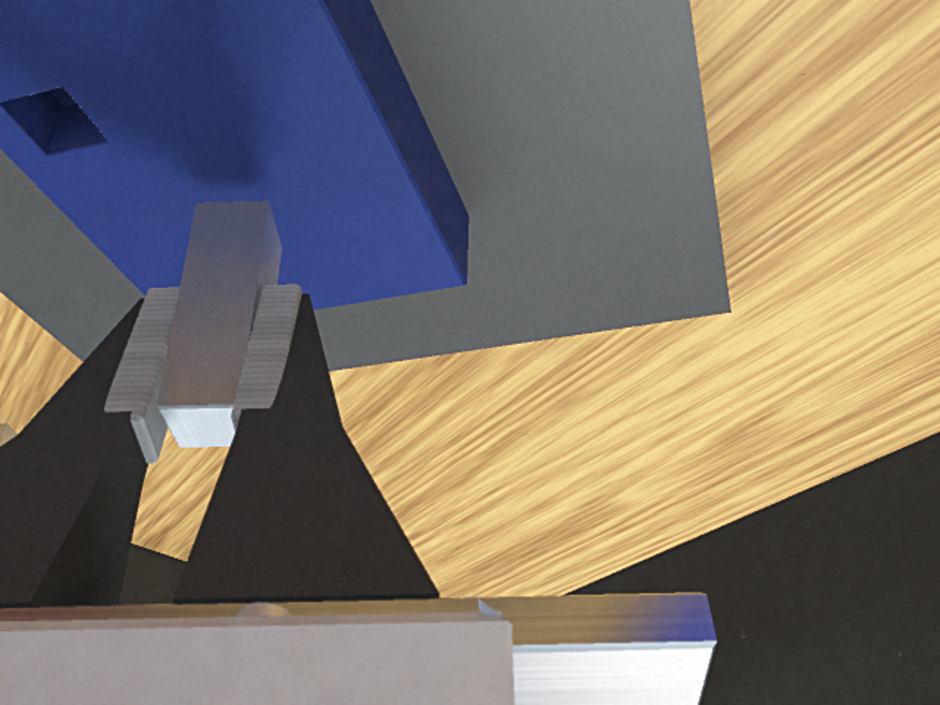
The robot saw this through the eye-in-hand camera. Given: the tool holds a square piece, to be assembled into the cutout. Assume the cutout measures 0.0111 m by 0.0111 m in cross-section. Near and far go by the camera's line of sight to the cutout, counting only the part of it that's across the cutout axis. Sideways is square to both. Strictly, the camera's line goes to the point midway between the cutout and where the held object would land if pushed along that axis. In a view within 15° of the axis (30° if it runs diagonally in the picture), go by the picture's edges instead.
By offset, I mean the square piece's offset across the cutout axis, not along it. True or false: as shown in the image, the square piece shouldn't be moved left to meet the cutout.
False
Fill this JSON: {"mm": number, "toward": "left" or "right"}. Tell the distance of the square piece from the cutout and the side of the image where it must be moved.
{"mm": 29.4, "toward": "left"}
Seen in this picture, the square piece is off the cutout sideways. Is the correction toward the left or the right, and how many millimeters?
Toward the left, 29.4 mm
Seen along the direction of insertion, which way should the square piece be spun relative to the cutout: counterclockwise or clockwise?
It should be spun counterclockwise.
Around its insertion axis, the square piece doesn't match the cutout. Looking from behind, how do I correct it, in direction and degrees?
Counter-clockwise by 16°
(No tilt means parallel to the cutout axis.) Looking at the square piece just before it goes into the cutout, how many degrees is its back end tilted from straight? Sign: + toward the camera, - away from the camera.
+2°
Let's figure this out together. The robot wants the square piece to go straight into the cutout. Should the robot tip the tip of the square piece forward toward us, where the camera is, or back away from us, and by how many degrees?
Forward toward us, 2 degrees.
